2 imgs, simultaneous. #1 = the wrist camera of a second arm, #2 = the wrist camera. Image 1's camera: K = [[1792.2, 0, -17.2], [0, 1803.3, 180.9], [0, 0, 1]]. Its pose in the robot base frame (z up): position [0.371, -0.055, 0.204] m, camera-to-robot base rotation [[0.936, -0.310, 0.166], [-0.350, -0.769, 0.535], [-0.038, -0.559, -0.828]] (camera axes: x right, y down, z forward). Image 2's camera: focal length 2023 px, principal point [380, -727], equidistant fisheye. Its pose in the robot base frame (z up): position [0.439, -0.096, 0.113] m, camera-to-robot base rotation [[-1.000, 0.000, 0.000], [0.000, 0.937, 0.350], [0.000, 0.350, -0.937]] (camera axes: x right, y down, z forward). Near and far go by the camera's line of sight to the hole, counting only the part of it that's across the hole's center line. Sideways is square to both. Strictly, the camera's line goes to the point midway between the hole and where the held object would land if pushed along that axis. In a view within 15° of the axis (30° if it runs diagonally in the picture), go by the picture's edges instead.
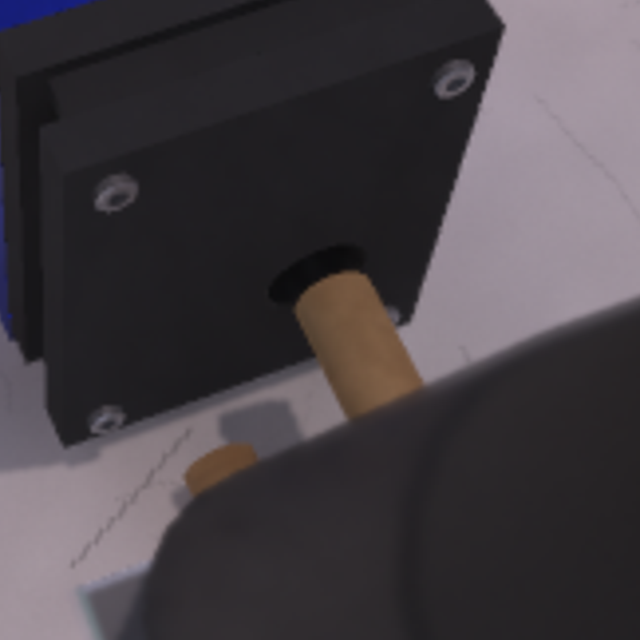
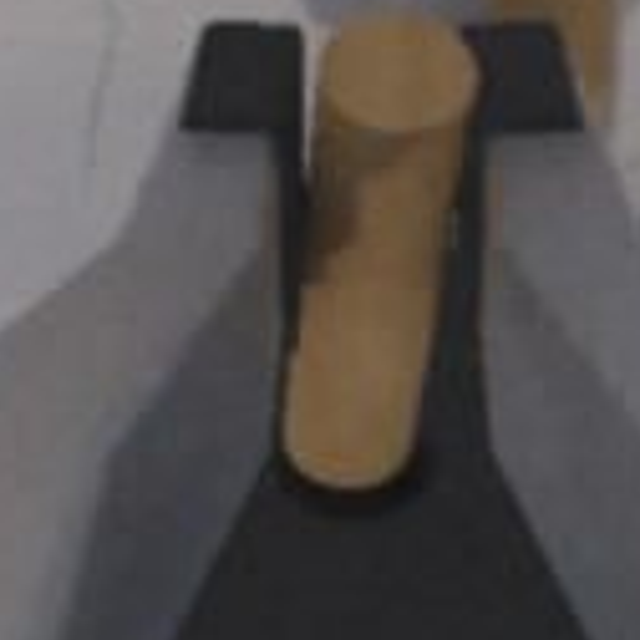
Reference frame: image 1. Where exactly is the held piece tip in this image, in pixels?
[333, 298]

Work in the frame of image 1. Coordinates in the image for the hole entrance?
[315, 278]

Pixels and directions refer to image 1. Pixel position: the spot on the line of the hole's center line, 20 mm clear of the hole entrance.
[393, 417]

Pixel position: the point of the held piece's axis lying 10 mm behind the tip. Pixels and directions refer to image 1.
[366, 365]

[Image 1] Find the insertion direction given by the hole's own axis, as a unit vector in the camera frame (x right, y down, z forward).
[-0.35, -0.77, 0.54]

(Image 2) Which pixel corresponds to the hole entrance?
[354, 455]

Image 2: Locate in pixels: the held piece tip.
[347, 434]

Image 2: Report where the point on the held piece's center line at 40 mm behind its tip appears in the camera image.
[391, 118]

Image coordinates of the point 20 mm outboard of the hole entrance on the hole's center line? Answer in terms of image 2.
[352, 296]

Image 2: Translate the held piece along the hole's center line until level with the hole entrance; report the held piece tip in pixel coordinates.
[348, 461]

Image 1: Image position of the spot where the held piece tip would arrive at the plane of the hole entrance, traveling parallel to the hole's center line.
[319, 274]

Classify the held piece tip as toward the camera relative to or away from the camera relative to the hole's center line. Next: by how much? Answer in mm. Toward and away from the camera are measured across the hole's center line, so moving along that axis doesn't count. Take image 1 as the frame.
toward, 0.4 mm

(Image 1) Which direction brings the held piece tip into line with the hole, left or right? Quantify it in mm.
left, 0.6 mm

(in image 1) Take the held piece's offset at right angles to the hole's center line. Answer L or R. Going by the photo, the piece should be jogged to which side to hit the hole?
L

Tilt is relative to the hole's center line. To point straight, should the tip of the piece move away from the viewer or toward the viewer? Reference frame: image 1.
toward

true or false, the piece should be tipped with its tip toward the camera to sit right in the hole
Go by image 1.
true

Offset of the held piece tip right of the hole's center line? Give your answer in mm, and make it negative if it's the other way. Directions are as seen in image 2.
-0.5

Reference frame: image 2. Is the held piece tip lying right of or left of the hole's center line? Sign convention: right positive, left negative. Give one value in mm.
-0.5
